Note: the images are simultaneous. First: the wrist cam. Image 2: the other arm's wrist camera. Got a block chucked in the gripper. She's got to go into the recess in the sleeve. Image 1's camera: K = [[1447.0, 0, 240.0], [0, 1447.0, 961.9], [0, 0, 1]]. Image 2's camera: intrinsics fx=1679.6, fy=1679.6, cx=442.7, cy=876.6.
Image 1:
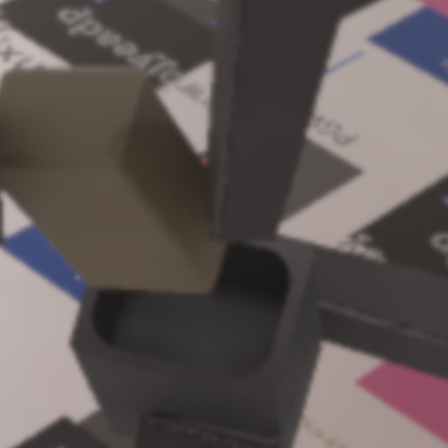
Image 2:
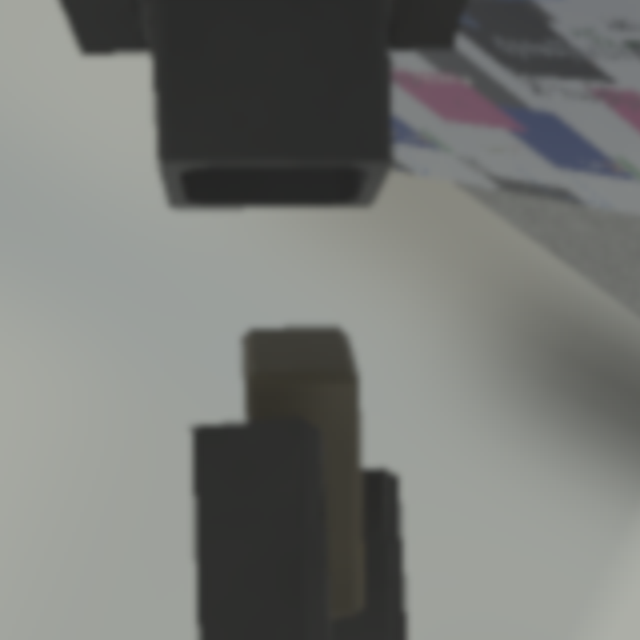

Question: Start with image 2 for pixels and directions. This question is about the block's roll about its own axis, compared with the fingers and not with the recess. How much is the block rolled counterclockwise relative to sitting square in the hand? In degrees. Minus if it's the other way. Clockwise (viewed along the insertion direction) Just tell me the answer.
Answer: -21
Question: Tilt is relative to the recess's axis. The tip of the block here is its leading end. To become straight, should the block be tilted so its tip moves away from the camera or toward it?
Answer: It should be tilted so its tip moves away from the camera.
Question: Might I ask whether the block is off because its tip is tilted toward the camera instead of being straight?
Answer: Yes
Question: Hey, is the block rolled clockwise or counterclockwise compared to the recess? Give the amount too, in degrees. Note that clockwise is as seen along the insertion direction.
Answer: 0°
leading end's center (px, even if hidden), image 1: (162, 250)
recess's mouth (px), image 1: (190, 298)
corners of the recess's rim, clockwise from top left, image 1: (120, 213), (299, 255), (262, 384), (83, 340)
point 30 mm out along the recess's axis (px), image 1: (147, 133)
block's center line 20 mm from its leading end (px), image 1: (62, 123)
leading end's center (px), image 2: (298, 347)
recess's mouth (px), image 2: (273, 187)
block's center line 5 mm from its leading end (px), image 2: (300, 407)
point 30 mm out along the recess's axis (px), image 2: (290, 561)
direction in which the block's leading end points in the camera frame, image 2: [0.01, -0.84, -0.54]
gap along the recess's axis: 12 mm
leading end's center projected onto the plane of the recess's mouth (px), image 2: (291, 189)
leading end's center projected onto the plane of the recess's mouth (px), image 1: (179, 309)
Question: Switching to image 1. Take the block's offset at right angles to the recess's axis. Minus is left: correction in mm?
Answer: 2 mm
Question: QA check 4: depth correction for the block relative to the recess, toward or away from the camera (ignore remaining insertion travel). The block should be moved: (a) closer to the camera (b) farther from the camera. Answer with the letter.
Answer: b
